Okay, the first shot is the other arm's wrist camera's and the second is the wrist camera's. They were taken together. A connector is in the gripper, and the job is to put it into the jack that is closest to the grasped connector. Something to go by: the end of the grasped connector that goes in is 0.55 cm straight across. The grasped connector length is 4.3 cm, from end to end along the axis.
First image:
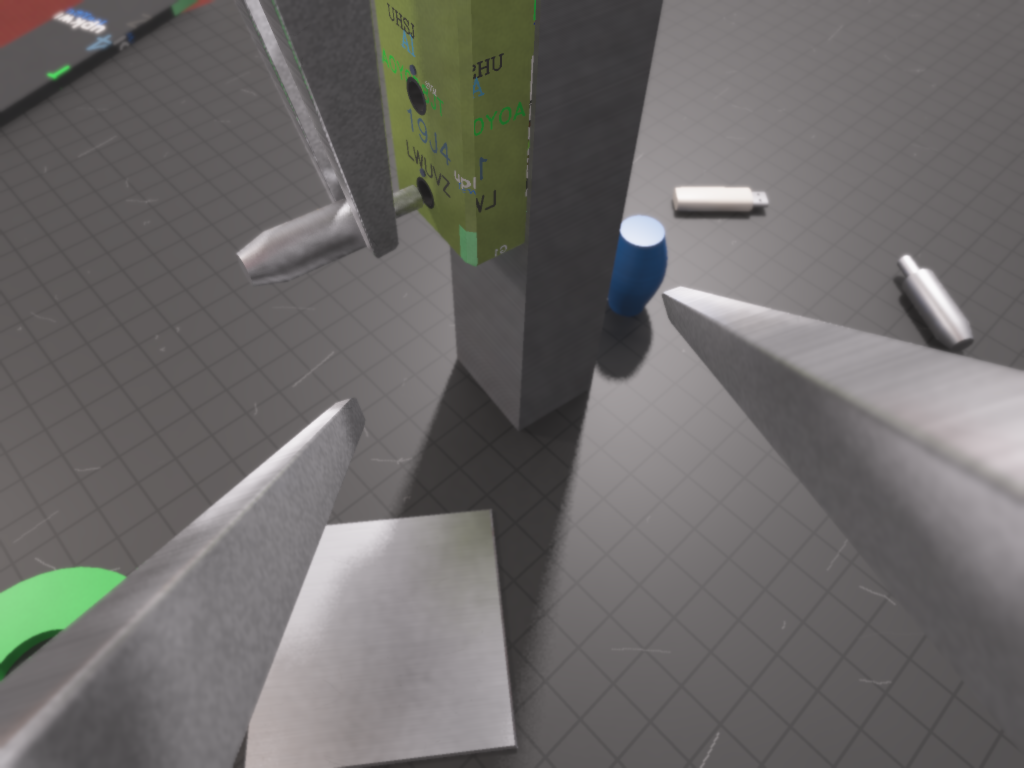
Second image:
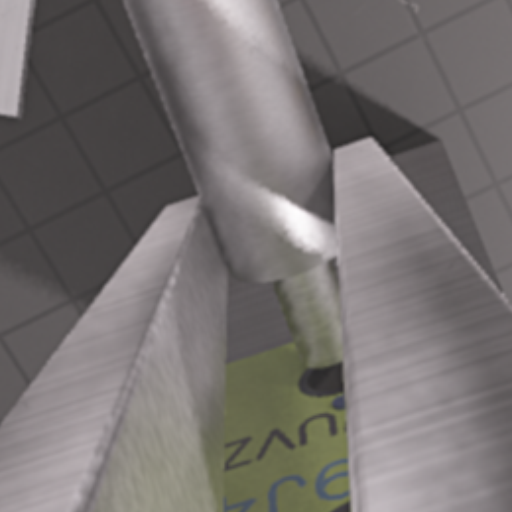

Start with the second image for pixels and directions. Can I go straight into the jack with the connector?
Yes. It's lined up and straight, so slide it straight in.
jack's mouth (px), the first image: (425, 192)
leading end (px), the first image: (419, 195)
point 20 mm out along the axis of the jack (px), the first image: (348, 226)
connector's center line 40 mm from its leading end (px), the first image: (257, 264)
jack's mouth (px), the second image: (339, 372)
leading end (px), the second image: (333, 358)
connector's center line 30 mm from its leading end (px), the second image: (216, 43)
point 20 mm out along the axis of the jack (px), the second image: (264, 169)
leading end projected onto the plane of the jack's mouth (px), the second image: (339, 373)
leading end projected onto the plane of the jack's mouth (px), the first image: (425, 192)
